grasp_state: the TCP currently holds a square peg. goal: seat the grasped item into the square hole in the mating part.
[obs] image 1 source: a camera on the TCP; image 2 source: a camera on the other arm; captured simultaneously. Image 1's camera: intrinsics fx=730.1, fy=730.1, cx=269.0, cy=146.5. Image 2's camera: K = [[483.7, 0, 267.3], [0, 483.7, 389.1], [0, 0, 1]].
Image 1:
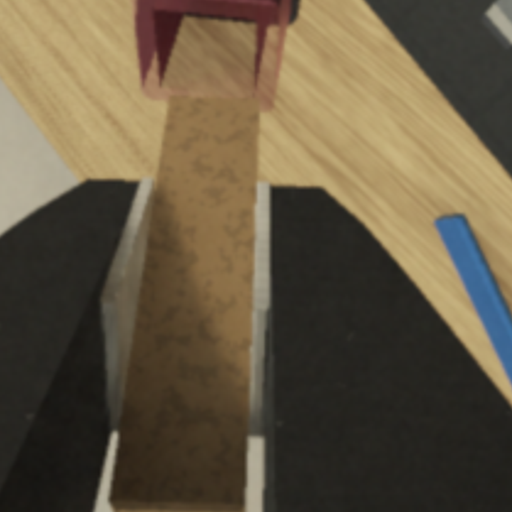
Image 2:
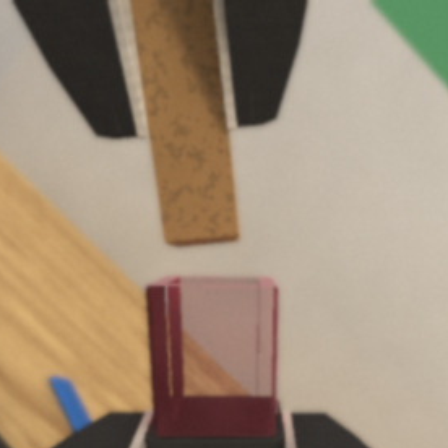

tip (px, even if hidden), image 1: (215, 124)
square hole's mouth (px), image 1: (205, 55)
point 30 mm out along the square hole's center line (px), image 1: (157, 222)
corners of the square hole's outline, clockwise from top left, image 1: (152, 8), (256, 19), (253, 98), (159, 87)
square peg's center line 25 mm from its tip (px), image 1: (202, 277)
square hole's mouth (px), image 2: (216, 280)
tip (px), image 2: (205, 243)
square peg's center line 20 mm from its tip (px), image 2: (190, 119)
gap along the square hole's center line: 5.8 mm
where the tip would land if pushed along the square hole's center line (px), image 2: (206, 276)
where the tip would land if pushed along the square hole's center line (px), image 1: (222, 97)

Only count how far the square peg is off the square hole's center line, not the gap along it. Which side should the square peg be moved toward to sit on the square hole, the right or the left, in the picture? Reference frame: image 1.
left

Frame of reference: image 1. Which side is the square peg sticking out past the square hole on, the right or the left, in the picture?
right

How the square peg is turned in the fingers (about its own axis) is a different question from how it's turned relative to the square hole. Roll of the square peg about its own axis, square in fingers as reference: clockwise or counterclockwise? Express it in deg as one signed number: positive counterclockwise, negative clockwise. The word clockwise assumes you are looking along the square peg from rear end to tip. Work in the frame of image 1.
0

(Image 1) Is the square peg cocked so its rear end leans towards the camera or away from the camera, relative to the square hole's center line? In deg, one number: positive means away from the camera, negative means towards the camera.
1

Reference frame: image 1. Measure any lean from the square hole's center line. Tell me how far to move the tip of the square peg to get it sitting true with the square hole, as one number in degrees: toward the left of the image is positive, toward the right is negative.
-7°

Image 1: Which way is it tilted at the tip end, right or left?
left

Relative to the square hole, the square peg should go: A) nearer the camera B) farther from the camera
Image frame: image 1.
A

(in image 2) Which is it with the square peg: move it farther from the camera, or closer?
Move it closer to the camera, 7.8 mm.

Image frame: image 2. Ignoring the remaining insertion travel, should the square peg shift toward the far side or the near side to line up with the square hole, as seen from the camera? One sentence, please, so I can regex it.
It should shift toward the near side.

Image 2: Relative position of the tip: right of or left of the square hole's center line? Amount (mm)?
1.7 mm left

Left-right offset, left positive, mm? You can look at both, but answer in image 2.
1.7 mm
